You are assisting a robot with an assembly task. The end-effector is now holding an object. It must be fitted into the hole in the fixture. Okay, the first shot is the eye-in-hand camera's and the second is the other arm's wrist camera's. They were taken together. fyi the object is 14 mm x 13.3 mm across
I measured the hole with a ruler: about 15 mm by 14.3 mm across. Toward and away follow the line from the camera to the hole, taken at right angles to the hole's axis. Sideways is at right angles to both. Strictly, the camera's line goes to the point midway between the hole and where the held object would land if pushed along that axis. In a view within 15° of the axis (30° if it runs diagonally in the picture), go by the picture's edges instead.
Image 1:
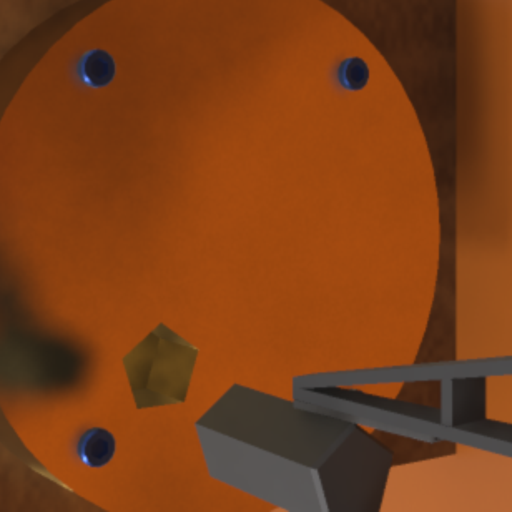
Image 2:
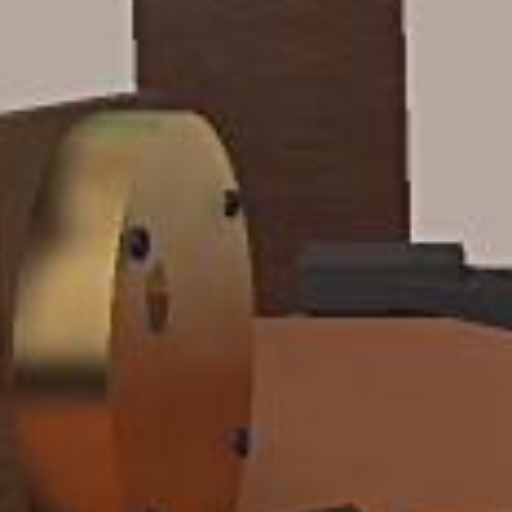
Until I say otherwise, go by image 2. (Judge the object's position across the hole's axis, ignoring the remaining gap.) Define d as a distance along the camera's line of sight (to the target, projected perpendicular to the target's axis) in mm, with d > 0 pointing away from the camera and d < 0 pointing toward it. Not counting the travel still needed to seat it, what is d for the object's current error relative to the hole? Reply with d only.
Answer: -5
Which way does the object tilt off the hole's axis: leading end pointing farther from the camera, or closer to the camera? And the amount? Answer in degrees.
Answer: 0.0°
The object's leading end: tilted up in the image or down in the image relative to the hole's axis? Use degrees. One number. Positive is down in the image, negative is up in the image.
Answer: 0.0
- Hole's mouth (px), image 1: [161, 368]
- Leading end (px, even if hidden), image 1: [232, 431]
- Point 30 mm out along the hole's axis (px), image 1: [257, 400]
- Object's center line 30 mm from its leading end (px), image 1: [354, 477]
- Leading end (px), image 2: [301, 282]
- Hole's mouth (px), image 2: [157, 300]
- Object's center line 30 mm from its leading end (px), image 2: [461, 282]
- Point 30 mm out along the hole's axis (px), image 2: [310, 300]
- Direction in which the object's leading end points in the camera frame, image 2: [-0.98, 0.01, 0.21]
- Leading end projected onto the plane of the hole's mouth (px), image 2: [149, 282]
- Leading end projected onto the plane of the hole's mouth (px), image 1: [139, 396]
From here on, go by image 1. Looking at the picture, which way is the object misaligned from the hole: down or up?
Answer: Down
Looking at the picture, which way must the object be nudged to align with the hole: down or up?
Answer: Up
